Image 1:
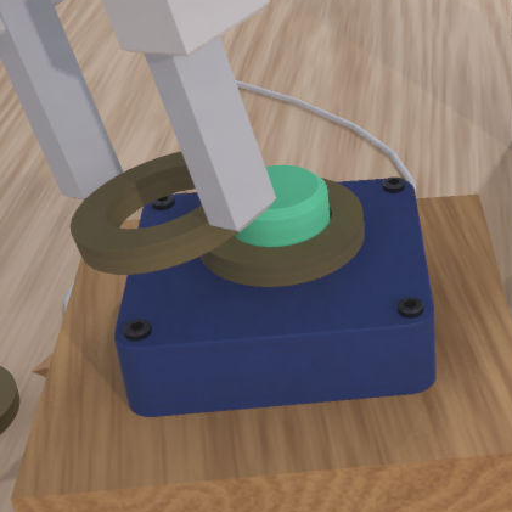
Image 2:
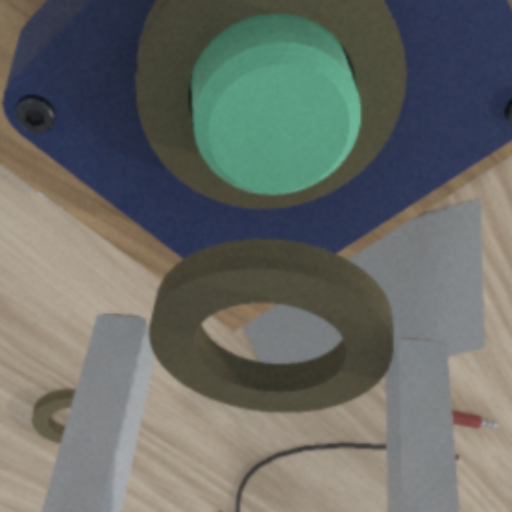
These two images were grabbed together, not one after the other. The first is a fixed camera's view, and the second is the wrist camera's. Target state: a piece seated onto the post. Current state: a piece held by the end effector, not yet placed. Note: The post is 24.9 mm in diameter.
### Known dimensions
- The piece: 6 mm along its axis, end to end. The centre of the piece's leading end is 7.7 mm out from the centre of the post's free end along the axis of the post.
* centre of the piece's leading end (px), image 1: x=173, y=219
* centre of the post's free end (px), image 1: x=275, y=186
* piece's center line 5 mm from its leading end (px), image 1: x=165, y=200
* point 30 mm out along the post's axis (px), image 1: x=263, y=75
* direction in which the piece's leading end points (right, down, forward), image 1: [0.22, 0.85, 0.48]
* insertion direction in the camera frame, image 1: [0.02, 0.86, 0.51]
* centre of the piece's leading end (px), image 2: x=273, y=321
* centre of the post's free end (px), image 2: x=279, y=133
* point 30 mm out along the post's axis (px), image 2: x=307, y=275
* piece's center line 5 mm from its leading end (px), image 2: x=270, y=344
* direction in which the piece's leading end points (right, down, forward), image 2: [0.08, -0.83, 0.56]
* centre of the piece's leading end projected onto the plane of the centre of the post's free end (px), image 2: x=268, y=290
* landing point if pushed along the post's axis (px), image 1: x=177, y=248
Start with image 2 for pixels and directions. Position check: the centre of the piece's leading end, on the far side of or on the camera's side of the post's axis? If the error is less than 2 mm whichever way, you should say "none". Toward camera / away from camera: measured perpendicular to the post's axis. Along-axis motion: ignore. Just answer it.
far side
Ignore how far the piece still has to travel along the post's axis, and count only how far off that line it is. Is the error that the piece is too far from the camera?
Yes
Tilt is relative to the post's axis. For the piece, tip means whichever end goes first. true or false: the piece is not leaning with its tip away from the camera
true
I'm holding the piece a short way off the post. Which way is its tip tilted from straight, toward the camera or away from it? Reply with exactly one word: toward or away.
toward
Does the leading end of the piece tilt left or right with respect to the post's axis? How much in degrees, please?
11° right
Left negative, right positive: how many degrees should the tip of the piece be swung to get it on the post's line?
-11°
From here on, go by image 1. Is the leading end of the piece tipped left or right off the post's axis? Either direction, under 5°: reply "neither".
right
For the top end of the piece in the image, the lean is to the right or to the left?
left
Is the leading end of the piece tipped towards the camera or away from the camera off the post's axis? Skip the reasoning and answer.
towards
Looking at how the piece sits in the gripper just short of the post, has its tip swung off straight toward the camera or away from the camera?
Its tip has swung 4° toward the camera.
